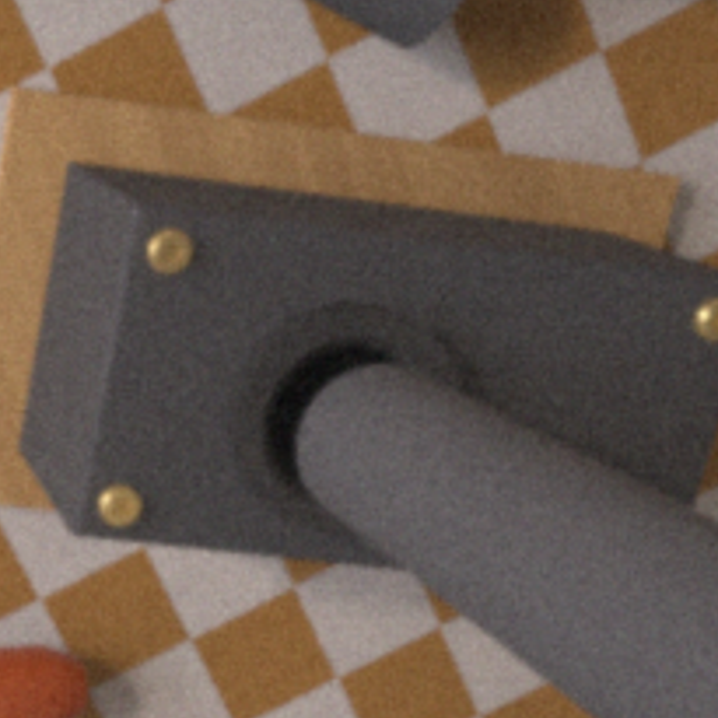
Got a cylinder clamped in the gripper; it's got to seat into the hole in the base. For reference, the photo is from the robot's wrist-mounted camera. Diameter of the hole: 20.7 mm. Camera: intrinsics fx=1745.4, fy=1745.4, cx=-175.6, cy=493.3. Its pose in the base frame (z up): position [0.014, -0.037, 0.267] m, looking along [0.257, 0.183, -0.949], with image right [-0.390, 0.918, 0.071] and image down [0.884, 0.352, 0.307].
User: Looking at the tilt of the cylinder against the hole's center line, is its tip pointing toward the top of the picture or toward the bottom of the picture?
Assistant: down
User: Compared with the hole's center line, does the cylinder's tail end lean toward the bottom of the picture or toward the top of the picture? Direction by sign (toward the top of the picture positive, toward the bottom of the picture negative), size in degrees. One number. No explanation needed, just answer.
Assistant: +3
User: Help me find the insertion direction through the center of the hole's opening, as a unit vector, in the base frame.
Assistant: [0.00, 0.00, -1.00]
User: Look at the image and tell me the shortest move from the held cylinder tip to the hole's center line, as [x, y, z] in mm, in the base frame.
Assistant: [0.0, 0.0, 0.0]
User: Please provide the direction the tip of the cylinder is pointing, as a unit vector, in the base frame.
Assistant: [0.04, 0.02, -1.00]
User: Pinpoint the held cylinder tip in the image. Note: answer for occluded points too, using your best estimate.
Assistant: (376, 443)
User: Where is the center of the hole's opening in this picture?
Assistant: (350, 424)
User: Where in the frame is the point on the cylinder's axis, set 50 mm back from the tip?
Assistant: (563, 562)
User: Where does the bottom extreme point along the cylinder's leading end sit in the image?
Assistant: (369, 520)
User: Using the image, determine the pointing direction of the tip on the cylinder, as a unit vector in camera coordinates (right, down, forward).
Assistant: [-0.07, -0.26, 0.96]
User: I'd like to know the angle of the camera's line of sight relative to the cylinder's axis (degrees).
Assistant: 25°
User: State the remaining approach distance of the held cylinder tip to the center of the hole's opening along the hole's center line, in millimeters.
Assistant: 9.2 mm
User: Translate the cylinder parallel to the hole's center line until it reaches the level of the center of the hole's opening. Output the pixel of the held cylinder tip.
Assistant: (350, 424)
